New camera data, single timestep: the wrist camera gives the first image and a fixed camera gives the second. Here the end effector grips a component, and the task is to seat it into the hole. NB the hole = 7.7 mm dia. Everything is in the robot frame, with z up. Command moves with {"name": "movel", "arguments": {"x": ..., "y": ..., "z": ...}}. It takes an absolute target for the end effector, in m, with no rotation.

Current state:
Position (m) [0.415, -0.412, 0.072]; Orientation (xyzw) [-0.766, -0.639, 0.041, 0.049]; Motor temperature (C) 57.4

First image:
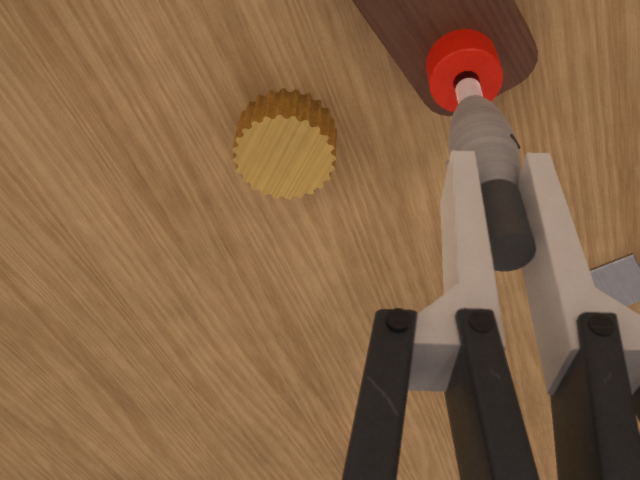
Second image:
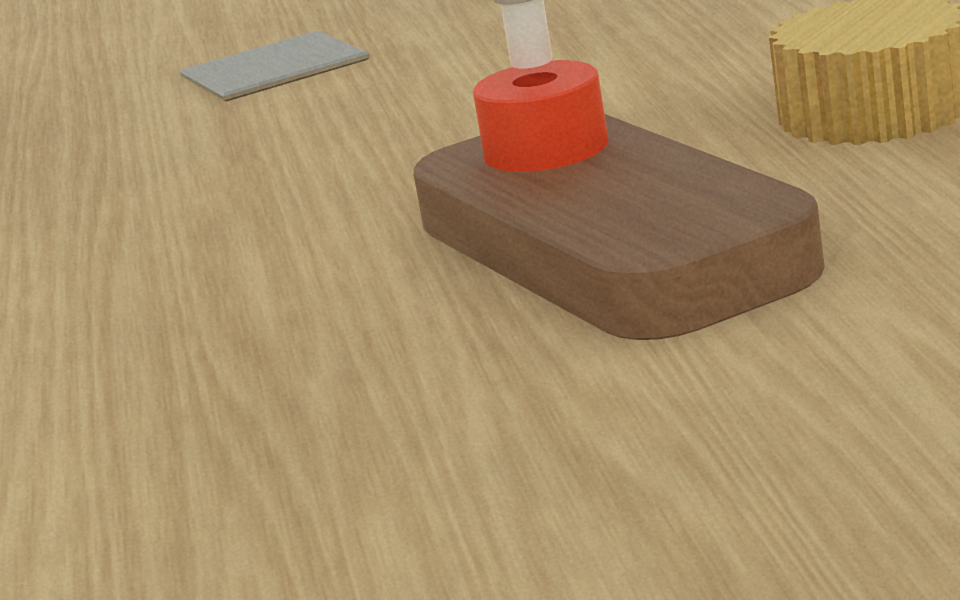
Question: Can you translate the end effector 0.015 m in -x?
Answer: {"name": "movel", "arguments": {"x": 0.400, "y": -0.412, "z": 0.072}}
